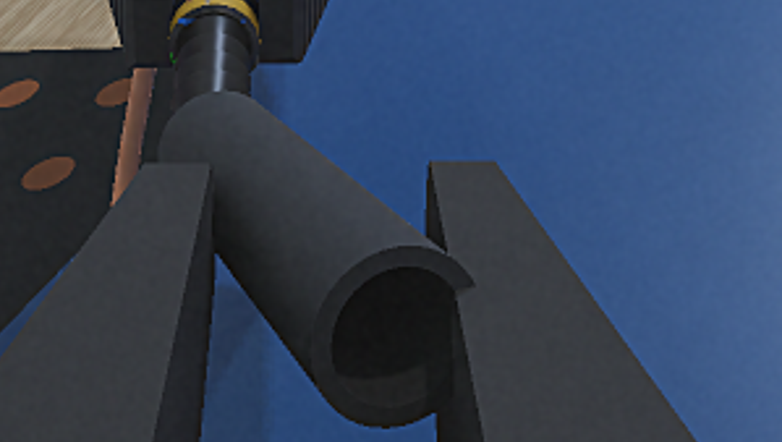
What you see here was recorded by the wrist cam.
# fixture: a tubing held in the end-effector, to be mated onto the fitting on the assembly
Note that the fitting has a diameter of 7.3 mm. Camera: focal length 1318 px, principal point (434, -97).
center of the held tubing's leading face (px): (217, 149)
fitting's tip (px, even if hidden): (210, 124)
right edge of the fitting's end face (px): (243, 124)
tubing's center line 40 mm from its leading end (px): (392, 329)
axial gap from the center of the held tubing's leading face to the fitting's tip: 9.1 mm
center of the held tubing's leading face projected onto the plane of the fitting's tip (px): (219, 98)
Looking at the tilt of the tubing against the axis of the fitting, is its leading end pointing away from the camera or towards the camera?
away
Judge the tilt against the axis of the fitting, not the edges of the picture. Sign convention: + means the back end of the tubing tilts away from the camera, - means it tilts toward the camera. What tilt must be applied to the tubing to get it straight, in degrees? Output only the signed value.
+15.2
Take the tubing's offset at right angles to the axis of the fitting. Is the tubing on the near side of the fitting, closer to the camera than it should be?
Yes
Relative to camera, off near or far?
Near
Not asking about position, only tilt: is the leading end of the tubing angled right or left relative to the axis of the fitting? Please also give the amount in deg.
left, 13.9 deg
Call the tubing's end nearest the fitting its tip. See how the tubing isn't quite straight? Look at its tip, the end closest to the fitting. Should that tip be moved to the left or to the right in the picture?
Right
